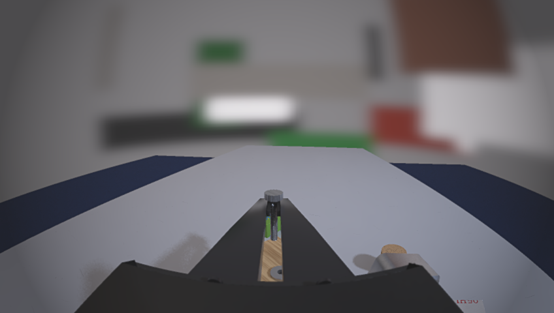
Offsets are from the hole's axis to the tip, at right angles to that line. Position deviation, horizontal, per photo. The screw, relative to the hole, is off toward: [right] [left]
Left
